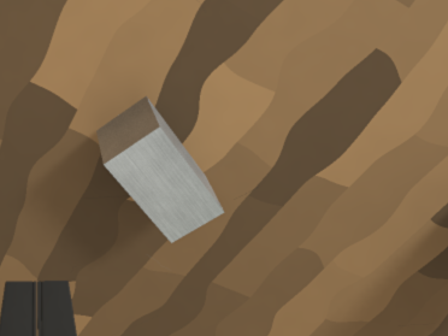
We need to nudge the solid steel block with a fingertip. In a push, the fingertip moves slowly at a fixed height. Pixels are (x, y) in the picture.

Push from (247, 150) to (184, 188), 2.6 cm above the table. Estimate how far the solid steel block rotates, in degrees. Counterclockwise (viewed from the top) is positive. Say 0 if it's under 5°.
-25
